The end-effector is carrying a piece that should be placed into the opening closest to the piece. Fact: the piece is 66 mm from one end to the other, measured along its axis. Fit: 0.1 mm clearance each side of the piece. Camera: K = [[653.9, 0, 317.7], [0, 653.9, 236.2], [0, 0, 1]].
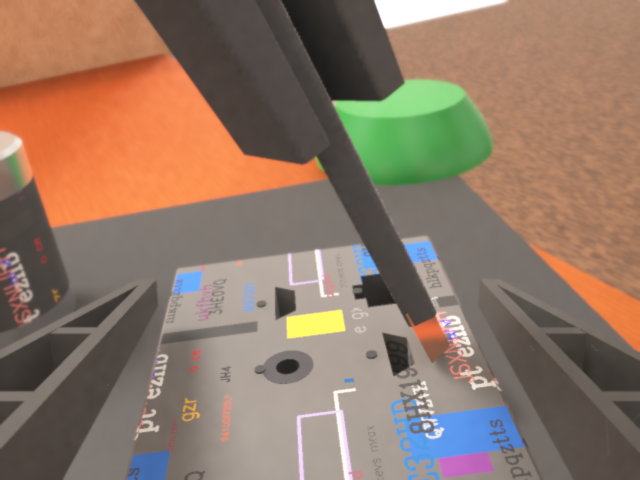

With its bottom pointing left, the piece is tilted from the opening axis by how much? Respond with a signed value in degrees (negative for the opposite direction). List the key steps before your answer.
Bottom at (433, 337)
50 mm back along its center line: (305, 91)
If it were straight, that would be at (422, 50)
The difference has a component of 118.2 px left
At about 7.15 px/mm, that's 118.2 / 7.15 = 16.5 mm
Its back end leans asin(16.5 / 50) = 19° that way, so its bottom points right
Answer: -19

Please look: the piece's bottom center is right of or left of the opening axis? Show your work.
Bottom at (433, 337), opening at (399, 351)
Gap along the axis ≈ 2.0 mm
Pushed straight in, it lands at (434, 346)
Its miss has a component of 35.1 px right
Scale that way ≈ 5.7 px/mm
Offset = 35.1 / 5.7 = 6.2 mm
Answer: Right

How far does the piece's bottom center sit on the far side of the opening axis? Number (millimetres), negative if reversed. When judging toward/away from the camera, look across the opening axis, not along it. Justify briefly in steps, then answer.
Bottom at (433, 337), opening at (399, 351)
Gap along the axis ≈ 2.0 mm
Pushed straight in, it lands at (434, 346)
Its miss has a component of 4.4 px away from the camera
Scale that way ≈ 3.52 px/mm
Offset = 4.4 / 3.52 = 1.2 mm
Answer: +1.2

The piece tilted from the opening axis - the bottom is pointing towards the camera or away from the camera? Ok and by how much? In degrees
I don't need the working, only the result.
Away, 6°

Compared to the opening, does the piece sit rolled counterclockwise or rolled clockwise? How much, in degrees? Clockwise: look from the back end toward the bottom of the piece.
Counterclockwise, 2°

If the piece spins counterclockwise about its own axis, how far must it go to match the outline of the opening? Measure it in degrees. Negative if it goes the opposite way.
-2

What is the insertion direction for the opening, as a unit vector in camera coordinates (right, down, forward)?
[0.11, 0.88, 0.46]

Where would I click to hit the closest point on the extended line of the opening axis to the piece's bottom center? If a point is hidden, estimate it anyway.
(398, 342)
